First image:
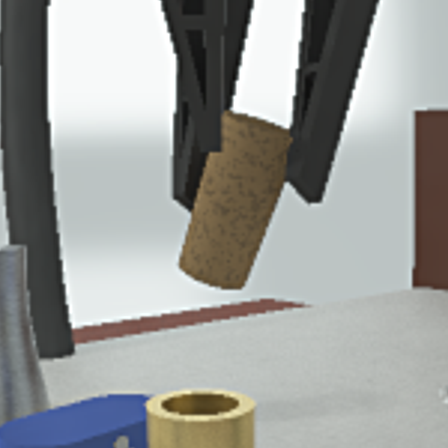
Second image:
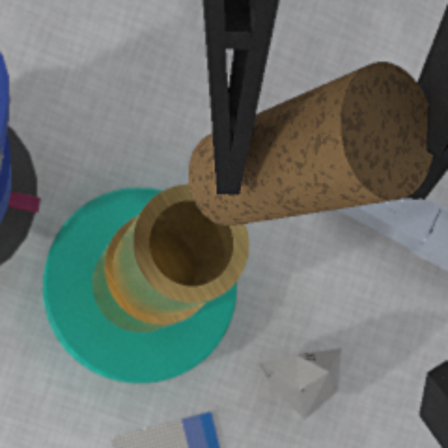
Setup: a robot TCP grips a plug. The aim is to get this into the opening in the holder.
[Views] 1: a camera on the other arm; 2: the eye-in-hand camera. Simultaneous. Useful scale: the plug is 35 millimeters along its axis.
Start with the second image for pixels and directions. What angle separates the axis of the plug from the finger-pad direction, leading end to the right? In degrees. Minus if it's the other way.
-30.1
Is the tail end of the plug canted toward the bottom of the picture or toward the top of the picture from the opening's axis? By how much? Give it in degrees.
down, 2.2°
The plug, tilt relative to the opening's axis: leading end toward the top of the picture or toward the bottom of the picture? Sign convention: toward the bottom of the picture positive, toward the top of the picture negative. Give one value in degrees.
-2.2
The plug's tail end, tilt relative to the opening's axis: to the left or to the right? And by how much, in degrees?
right, 22.6°
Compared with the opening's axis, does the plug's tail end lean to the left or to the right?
right
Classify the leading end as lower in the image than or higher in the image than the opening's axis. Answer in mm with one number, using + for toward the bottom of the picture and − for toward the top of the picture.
-6.1
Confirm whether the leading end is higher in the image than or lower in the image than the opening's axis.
higher
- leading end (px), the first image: [211, 273]
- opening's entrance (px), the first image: [200, 403]
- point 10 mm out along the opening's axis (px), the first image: [199, 360]
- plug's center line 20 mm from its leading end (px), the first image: [239, 191]
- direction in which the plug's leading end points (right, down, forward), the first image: [-0.31, 0.87, 0.39]
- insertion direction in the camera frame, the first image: [0.01, 0.98, 0.19]
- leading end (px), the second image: [226, 179]
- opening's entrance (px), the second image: [191, 243]
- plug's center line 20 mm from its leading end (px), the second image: [308, 155]
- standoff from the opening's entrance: 28.7 mm
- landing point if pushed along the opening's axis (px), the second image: [190, 213]
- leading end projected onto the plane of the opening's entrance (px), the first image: [213, 397]
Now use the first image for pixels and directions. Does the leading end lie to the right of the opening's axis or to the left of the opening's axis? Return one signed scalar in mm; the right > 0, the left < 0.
3.1
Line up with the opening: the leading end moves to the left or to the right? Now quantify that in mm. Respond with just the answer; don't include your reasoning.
left, 3.1 mm
